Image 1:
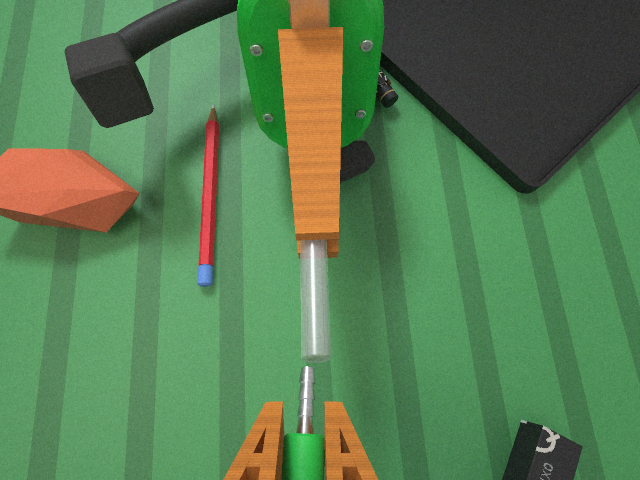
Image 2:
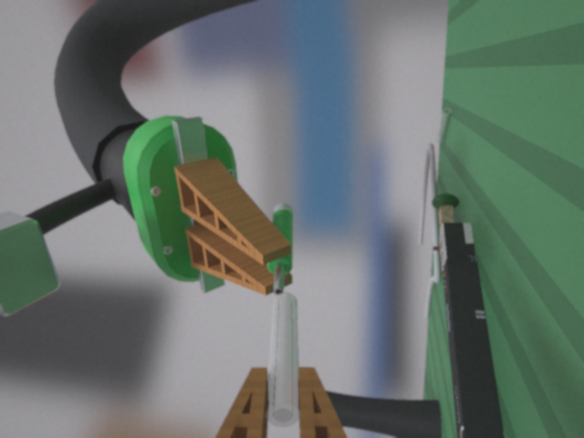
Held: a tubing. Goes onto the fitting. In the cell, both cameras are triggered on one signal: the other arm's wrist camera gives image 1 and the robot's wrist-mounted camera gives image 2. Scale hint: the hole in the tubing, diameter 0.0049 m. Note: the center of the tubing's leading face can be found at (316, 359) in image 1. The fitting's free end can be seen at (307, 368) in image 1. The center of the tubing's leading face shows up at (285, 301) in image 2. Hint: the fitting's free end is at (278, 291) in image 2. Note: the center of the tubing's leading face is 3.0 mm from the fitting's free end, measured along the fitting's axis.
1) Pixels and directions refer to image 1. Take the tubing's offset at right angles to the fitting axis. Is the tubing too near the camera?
No
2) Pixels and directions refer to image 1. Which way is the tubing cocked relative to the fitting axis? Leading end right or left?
Right
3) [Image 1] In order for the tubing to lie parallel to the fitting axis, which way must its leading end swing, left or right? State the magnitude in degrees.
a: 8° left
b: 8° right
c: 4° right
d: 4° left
d
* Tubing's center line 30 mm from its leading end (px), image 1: (314, 262)
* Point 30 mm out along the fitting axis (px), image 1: (312, 266)
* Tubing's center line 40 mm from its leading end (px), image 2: (283, 395)
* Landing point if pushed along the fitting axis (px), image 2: (285, 296)
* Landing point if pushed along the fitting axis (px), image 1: (315, 370)
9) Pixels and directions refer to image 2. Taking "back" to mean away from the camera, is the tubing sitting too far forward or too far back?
too far back
